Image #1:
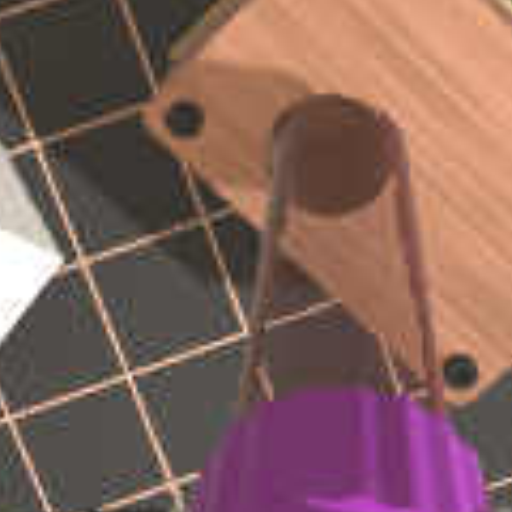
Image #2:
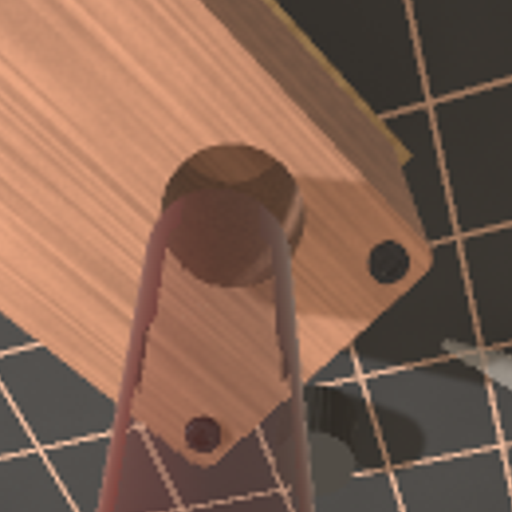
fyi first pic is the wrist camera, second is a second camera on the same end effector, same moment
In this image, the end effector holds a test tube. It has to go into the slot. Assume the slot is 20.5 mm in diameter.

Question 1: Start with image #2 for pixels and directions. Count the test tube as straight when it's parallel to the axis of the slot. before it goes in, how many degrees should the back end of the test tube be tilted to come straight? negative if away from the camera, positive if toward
-2°
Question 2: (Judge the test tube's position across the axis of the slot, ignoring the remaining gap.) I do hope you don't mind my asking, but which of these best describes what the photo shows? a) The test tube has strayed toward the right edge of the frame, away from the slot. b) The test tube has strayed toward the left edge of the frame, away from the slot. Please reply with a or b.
b
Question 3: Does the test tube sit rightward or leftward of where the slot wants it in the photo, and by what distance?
Leftward, 2.1 mm
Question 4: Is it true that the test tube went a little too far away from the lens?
Yes
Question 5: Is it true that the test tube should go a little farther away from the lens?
No
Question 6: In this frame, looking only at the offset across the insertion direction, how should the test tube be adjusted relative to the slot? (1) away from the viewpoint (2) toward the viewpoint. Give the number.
2
